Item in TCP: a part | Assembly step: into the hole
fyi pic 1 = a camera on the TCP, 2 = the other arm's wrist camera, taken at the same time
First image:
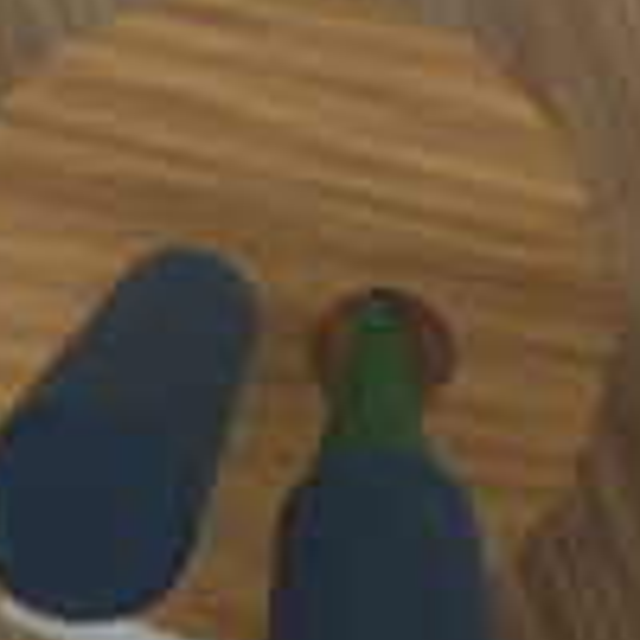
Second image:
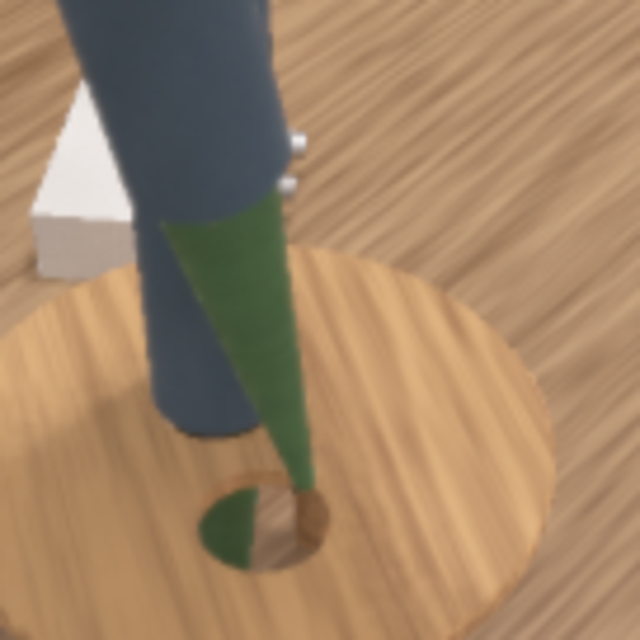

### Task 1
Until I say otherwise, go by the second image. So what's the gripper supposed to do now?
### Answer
Tilt the part's tail end 10 degrees right and 5 degrees away from the camera, pivoting on its tip. Shift the part 5 mm left and 3 mm toward the camera. Then guide it straight in.
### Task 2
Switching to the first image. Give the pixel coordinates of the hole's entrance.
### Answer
(380, 360)
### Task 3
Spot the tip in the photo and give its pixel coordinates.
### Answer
(370, 306)
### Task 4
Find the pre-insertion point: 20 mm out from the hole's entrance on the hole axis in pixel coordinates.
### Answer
(382, 408)
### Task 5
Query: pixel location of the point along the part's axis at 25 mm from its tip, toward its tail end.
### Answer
(373, 417)
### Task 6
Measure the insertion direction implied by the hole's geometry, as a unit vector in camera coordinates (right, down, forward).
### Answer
[0.02, -0.15, 0.99]
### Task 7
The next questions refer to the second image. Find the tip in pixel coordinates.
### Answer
(305, 483)
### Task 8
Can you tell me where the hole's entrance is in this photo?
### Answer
(262, 519)
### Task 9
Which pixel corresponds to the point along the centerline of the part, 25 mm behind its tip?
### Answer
(257, 326)
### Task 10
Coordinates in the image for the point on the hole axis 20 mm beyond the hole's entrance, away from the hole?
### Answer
(256, 382)
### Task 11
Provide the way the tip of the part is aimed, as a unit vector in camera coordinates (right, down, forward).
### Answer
[0.21, 0.61, 0.76]
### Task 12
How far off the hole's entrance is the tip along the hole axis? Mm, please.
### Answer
2 mm
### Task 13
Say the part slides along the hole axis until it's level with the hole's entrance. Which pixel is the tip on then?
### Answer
(305, 494)
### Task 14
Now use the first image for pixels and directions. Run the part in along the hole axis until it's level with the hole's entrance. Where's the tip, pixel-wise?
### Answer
(369, 303)
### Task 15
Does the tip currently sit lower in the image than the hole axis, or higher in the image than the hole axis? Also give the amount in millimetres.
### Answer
6 mm higher
